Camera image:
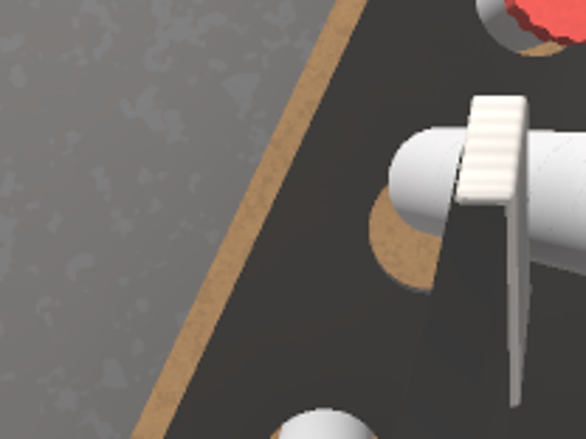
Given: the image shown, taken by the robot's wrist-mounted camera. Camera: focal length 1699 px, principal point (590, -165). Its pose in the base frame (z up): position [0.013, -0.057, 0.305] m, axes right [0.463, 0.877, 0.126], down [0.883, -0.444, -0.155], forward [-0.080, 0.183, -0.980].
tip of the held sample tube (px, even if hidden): (437, 180)
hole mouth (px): (432, 228)
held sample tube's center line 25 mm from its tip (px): (492, 188)
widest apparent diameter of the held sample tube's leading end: 96 px
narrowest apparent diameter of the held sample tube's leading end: 90 px
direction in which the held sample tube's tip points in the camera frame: [-0.35, 0.15, 0.93]
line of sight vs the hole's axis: 4°
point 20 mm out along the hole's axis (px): (437, 239)
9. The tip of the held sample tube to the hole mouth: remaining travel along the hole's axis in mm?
Can't tell exactly when looking along the axis: roughly 4 to 29 mm. A look from the side would settle it.
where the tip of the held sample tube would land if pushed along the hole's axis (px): (434, 177)
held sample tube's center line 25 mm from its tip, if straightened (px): (445, 190)
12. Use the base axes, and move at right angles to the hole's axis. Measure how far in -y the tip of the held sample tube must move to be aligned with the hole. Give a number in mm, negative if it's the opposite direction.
3.5
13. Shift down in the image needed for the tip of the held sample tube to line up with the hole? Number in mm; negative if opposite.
7.0
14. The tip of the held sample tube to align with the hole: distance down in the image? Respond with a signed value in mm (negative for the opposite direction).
7.0
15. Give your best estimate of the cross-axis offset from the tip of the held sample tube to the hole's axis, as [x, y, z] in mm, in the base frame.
[6.1, -3.5, 0.0]
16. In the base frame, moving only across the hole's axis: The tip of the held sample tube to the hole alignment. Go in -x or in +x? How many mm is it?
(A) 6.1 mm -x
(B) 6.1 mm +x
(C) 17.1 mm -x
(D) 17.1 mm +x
B
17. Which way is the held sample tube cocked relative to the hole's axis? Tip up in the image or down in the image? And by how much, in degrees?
0°
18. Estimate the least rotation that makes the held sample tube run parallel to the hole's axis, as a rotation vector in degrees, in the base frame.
[12, -6, 0]
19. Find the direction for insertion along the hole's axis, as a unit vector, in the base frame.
[0.00, 0.00, -1.00]
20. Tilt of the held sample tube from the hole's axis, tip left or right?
left
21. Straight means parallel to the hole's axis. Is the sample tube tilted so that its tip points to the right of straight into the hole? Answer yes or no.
no
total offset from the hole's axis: 7.1 mm
